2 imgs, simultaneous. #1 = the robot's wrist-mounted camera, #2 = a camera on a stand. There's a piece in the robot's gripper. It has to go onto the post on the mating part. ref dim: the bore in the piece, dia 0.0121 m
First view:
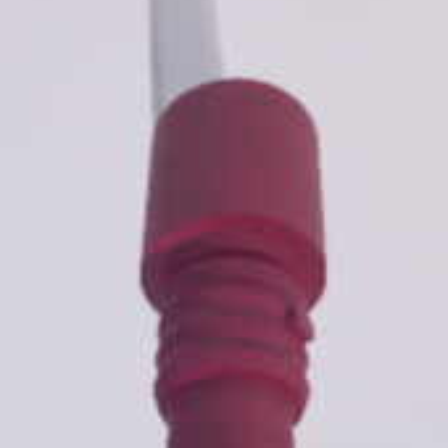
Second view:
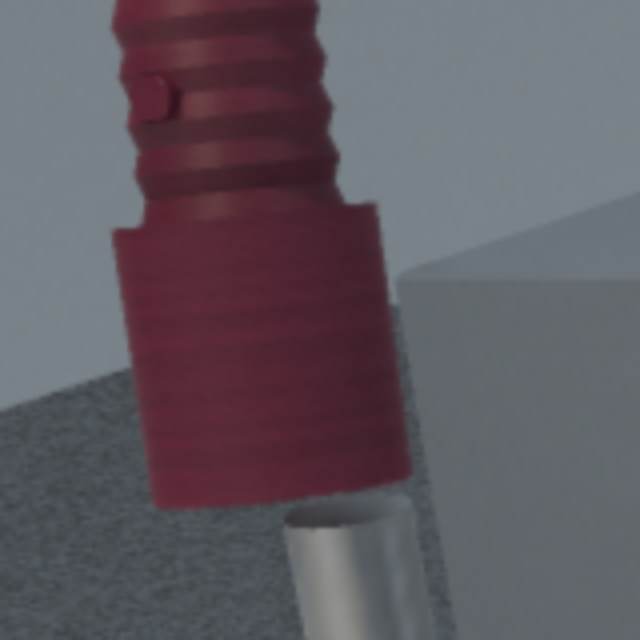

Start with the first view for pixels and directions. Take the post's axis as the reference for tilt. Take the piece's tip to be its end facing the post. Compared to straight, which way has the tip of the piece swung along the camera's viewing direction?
Toward the camera
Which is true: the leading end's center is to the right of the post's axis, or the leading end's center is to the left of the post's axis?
Right
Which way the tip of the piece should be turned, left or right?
It should be turned to the left.
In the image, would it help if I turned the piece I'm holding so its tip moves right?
No
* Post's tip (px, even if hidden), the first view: [192, 143]
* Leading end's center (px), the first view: [234, 149]
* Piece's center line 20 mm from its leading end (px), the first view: [232, 263]
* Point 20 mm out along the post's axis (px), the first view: [200, 239]
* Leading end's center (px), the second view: [283, 491]
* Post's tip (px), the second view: [347, 510]
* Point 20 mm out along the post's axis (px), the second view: [303, 278]
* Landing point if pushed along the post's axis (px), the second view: [290, 526]
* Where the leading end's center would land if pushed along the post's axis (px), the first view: [232, 136]
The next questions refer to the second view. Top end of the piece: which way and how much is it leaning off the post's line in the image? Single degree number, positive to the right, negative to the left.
2.8°
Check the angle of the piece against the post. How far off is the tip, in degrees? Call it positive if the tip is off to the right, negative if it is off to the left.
-2.8°
